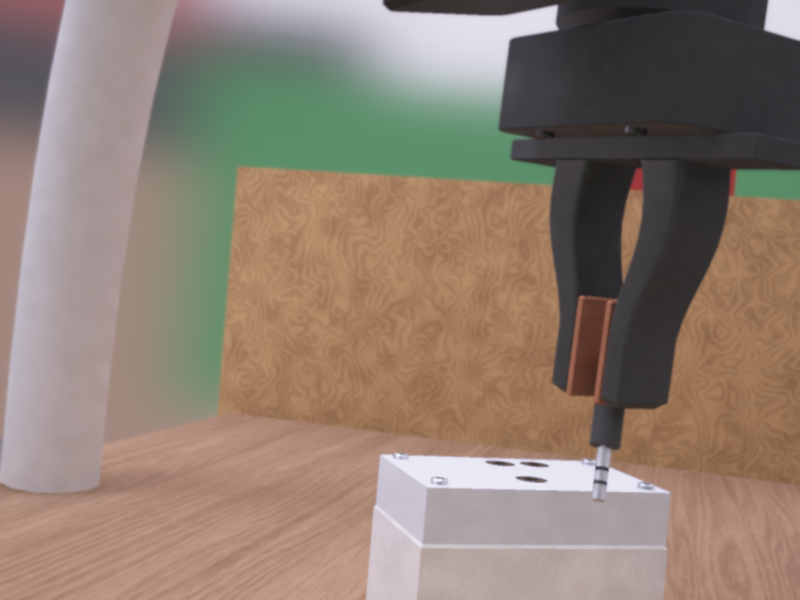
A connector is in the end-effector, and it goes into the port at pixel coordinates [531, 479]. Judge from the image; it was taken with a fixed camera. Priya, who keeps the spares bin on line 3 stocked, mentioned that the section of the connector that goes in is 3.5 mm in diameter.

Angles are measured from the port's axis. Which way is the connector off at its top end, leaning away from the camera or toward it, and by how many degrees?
Away from the camera, 18°
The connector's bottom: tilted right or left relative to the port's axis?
Left
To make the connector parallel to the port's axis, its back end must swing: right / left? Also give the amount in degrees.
2° left
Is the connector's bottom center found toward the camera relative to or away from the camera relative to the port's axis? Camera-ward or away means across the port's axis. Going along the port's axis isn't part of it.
Toward
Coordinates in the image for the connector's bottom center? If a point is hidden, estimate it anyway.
(598, 501)
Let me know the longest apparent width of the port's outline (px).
14
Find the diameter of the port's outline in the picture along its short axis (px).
2
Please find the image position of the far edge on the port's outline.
(531, 478)
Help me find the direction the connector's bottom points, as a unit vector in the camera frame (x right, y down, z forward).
[-0.17, 0.94, -0.28]
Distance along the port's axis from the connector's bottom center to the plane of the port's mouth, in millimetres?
7.7 mm
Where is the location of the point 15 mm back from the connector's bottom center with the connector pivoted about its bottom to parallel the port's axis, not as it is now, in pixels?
(603, 442)
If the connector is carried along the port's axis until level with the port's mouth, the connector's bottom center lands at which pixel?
(595, 532)
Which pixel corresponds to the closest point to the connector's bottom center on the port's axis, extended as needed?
(533, 454)
